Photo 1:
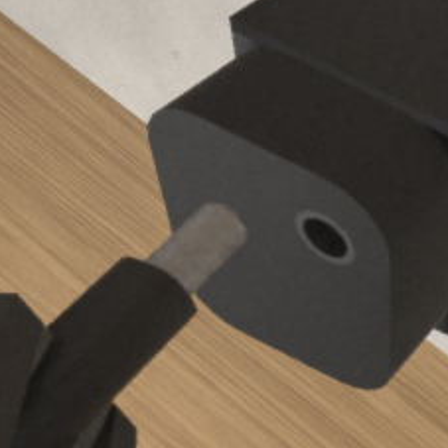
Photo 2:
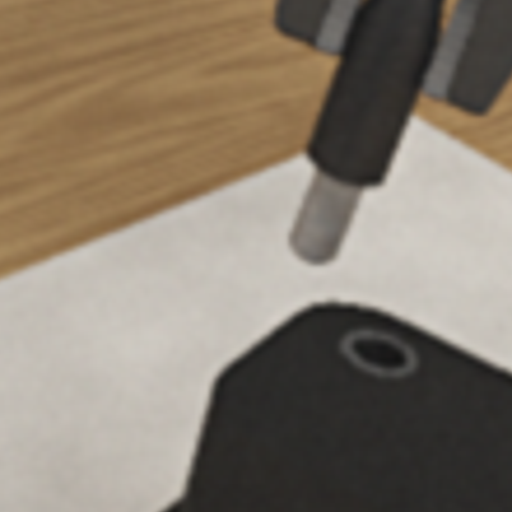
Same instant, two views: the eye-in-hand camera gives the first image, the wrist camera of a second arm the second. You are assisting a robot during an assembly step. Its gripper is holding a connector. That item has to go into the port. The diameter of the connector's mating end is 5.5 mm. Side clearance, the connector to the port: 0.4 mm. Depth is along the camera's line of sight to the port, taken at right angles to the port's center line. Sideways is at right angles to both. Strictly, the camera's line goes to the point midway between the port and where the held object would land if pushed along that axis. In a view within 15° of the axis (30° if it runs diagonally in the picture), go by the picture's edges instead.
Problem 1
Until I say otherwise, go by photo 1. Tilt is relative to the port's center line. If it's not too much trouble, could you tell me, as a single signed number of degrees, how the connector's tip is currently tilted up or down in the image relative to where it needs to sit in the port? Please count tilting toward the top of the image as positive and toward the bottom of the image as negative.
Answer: +4°
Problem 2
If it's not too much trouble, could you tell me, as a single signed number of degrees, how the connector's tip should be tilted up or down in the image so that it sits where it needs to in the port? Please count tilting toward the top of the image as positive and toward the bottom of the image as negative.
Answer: -4°
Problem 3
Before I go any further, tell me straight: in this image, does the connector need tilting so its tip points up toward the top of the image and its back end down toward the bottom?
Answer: No
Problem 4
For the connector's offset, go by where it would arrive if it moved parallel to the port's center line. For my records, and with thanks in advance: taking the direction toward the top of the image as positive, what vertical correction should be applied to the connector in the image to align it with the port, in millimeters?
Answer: -8.6 mm
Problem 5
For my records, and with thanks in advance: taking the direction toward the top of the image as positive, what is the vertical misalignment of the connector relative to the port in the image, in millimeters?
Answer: +8.6 mm
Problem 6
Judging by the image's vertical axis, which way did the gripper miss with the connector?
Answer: Up
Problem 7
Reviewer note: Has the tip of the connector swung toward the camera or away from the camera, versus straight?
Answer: The tip has swung 4° toward the camera.
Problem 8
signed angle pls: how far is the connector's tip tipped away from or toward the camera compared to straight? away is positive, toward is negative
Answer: -4°
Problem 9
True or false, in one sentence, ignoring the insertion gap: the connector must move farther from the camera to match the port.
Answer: True, it must move farther from the camera.
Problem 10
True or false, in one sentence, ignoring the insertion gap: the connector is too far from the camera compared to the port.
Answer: False, it is not too far from the camera.
